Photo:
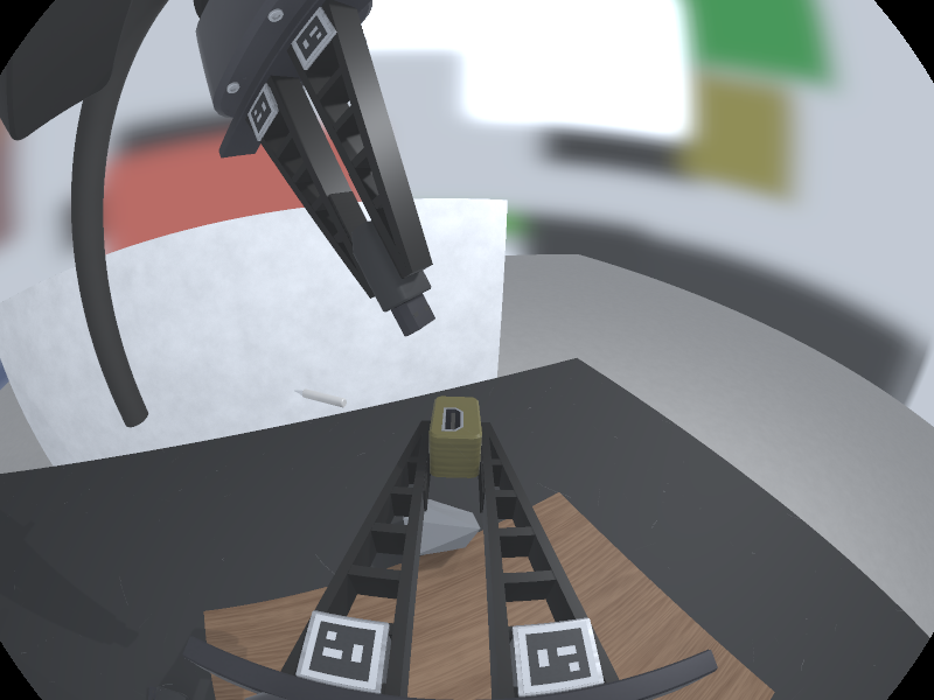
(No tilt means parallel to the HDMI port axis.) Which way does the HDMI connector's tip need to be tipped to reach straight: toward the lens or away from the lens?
Away from the lens, by 6°.
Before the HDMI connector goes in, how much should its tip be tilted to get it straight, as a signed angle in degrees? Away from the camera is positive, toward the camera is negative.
+6°
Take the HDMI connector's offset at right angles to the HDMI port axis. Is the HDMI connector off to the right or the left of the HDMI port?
It's off to the left.
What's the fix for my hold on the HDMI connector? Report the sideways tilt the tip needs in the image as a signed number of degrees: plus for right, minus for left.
-28°
